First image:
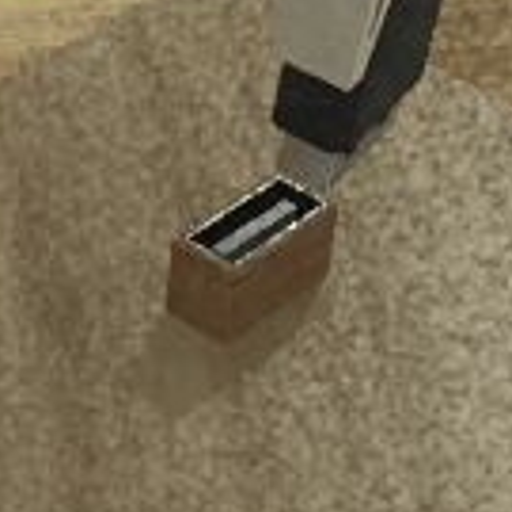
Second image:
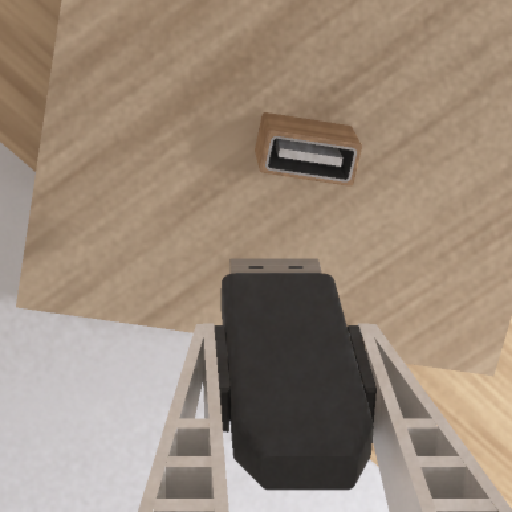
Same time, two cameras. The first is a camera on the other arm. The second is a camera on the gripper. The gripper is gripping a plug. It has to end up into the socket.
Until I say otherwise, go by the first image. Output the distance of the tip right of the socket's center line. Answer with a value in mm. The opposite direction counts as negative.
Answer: 7.8
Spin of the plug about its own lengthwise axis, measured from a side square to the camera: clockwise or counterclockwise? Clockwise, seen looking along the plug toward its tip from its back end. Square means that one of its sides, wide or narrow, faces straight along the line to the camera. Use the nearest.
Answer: clockwise
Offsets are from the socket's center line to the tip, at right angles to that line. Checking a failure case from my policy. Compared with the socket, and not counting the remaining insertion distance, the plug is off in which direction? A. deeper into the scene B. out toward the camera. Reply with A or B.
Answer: B
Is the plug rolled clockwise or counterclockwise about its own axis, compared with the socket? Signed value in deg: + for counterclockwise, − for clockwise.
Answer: 10
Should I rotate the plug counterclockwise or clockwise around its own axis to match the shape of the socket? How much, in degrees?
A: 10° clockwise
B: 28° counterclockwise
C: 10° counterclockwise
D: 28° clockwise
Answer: A
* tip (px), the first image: (336,146)
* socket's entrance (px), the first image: (256,220)
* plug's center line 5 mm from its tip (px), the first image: (344,109)
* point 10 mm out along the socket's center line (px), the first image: (265,151)
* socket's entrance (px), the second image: (311,159)
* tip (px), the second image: (273,271)
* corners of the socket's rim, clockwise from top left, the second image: (273,137), (354,150), (347,180), (267,167)
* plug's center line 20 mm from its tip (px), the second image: (286,343)
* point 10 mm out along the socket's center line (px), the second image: (319,180)
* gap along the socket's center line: 21.9 mm
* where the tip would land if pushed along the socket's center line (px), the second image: (260,216)
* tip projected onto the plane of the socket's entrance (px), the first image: (313,306)
